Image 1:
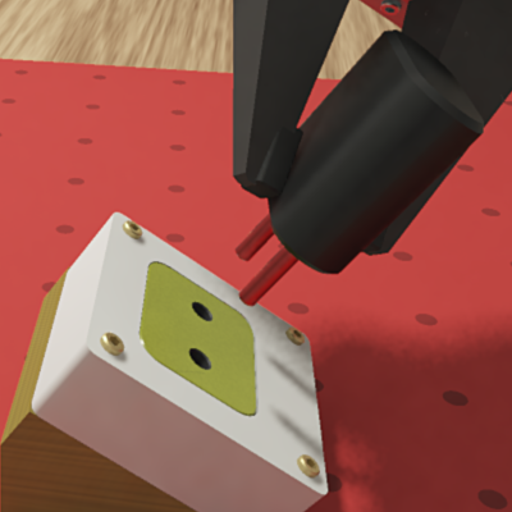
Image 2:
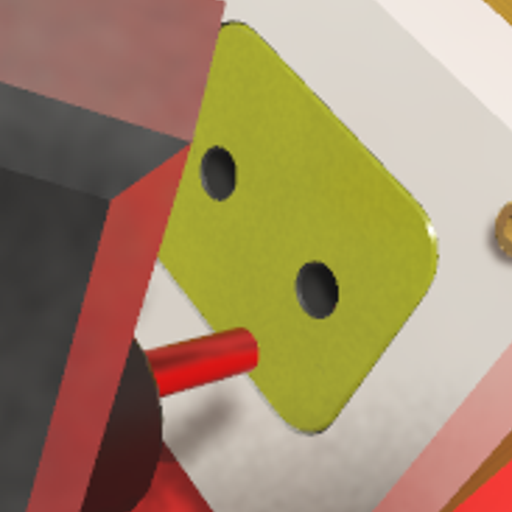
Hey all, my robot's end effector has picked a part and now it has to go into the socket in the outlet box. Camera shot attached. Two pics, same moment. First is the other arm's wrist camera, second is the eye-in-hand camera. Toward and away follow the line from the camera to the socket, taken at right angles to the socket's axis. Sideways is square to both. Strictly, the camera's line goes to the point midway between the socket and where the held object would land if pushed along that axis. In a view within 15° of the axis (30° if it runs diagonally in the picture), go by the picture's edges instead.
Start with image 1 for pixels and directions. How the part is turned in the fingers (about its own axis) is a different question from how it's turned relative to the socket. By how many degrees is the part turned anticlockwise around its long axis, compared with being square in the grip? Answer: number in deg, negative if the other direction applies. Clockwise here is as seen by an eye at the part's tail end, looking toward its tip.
-10
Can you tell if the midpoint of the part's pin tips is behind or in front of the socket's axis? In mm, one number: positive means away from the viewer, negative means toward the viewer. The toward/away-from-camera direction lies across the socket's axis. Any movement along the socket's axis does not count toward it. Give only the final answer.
+5.0
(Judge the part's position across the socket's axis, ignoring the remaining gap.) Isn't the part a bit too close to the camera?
No
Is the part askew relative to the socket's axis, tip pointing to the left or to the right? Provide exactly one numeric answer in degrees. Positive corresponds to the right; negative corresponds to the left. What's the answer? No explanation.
0
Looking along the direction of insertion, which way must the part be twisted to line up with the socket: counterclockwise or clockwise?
clockwise
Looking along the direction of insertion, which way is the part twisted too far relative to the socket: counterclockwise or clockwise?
counterclockwise
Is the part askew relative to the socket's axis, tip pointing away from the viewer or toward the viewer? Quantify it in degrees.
1 deg toward
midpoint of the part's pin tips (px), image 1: (242, 277)
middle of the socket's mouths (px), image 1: (201, 334)
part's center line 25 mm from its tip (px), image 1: (320, 196)
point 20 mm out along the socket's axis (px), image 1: (258, 274)
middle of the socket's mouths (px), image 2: (265, 229)
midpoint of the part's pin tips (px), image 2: (189, 281)
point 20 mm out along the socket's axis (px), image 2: (119, 249)
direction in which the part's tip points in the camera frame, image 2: [0.68, -0.17, 0.72]
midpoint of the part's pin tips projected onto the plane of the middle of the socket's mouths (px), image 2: (294, 263)
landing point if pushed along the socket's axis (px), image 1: (201, 321)
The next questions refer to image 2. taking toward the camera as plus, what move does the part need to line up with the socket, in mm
-3.6 mm
